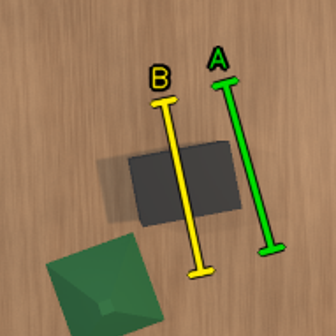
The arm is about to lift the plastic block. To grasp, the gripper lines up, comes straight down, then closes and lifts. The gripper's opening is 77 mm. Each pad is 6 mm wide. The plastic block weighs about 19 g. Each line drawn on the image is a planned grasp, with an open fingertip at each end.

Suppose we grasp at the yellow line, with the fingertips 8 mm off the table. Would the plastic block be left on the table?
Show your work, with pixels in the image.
Open fingertips: [164, 101] and [201, 272]
Way in: clear.
The fingers overlap it by 9 mm from their tips.
Width at the pads: 28 mm
Once gripped, the pads press on it head-on.
Weight: about 19 g
Center of mass: [182, 182], 0 mm horizontally from the middle of where it's gripped
The pads can hold that.
Answer: No.
